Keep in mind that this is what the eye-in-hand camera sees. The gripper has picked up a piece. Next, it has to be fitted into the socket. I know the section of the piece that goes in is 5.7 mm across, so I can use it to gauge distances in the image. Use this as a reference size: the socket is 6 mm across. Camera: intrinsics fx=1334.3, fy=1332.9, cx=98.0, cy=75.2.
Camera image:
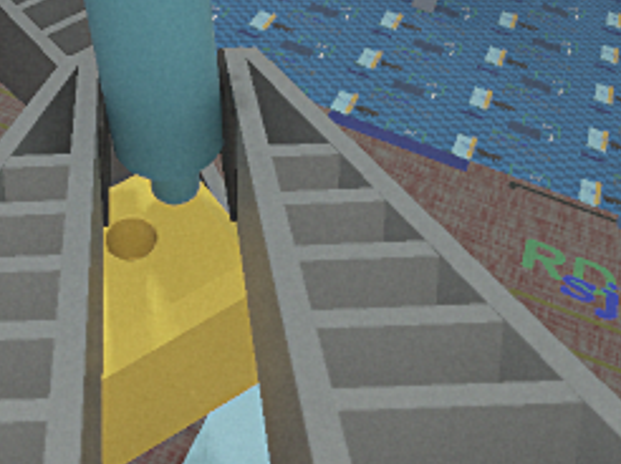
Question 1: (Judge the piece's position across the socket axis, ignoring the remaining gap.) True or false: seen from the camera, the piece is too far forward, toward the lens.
False
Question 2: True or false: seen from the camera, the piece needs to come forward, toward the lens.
True
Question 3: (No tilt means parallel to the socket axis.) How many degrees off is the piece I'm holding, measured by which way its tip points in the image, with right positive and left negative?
3°
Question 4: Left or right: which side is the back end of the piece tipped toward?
Left
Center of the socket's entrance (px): (130,237)
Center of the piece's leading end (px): (175,186)
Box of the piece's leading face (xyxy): [151, 167, 200, 206]
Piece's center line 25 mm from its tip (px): (152,31)
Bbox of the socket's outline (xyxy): [105, 216, 156, 258]
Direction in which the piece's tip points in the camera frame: [0.14, 0.69, 0.71]
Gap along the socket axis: 5 mm
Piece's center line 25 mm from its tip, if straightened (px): (164,36)
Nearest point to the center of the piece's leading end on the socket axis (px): (127,210)
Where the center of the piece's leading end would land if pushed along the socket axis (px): (178,213)
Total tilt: 3°
